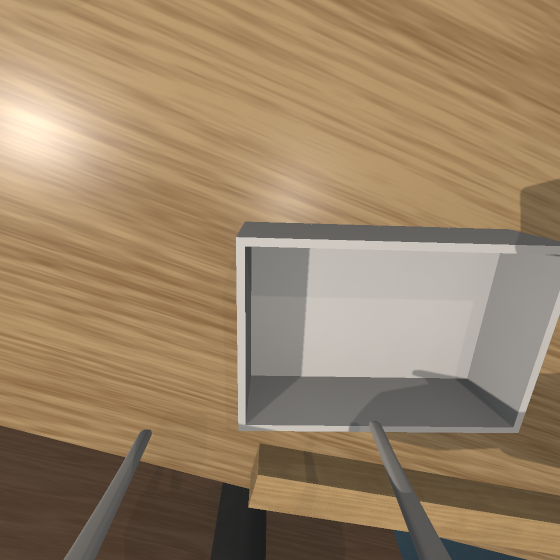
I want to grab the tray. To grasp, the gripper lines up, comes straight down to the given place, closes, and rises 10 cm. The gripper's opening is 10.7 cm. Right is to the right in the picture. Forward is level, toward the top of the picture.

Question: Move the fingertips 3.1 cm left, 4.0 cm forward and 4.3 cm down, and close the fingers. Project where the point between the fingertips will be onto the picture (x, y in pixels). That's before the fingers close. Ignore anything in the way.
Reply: (208, 317)

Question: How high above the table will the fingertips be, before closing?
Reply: 1.9 cm

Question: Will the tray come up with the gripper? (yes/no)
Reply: yes

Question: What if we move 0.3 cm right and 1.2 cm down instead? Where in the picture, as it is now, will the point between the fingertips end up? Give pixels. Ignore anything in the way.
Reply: (266, 410)

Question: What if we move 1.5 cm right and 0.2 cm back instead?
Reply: (291, 431)

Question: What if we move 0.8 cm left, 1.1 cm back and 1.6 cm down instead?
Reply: (248, 421)

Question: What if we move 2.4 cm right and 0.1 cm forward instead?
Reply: (309, 426)

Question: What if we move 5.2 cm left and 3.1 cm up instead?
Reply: (126, 491)

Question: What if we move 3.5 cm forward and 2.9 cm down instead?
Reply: (261, 336)
